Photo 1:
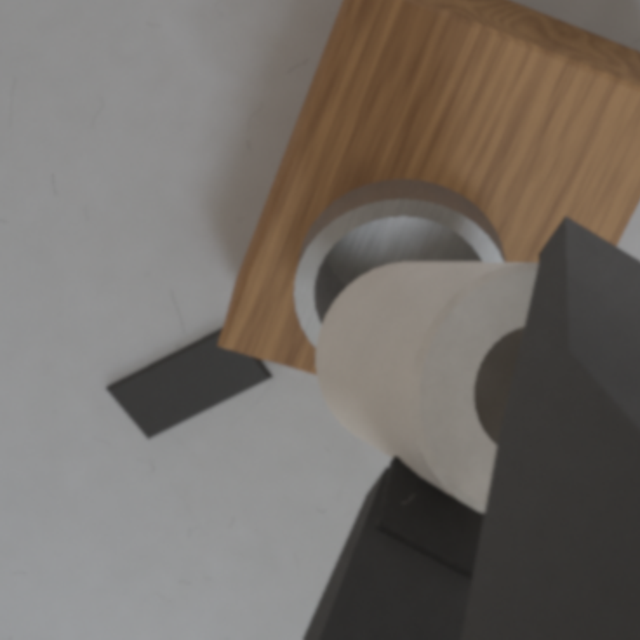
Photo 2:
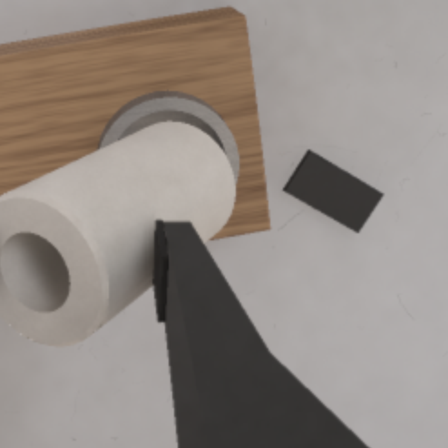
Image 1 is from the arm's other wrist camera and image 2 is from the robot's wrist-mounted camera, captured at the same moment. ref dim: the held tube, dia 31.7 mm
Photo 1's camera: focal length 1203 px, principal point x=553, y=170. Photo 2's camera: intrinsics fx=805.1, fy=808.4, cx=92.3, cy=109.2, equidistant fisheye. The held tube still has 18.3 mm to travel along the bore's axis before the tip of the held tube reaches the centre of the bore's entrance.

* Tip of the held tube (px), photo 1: x=408, y=355
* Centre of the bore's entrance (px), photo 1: x=402, y=295
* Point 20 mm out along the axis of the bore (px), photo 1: x=401, y=355
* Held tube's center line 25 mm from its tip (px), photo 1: x=452, y=367
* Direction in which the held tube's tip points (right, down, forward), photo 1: [-0.37, 0.07, 0.93]
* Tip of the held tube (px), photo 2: x=176, y=183
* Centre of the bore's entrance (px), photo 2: x=168, y=167
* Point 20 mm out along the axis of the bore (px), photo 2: x=175, y=192
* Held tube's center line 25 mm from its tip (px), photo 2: x=127, y=215
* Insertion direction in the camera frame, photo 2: [0.00, -0.23, 0.97]
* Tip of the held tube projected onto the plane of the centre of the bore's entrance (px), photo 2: x=170, y=162
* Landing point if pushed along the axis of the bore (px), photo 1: x=409, y=300

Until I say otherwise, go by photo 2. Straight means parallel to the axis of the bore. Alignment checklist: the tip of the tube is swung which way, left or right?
right

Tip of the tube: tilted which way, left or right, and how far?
30° to the right

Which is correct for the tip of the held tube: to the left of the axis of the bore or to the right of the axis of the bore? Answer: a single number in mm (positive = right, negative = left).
1

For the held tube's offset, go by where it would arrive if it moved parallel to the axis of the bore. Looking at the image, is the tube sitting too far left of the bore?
No

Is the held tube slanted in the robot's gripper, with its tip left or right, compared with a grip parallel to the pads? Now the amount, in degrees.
32° right

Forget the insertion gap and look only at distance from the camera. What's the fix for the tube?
Move it away from the camera.

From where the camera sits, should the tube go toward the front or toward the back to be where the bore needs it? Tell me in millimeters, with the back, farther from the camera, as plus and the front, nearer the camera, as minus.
+1 mm

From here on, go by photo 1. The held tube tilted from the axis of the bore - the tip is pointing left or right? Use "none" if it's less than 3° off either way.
Left

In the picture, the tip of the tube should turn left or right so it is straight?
right
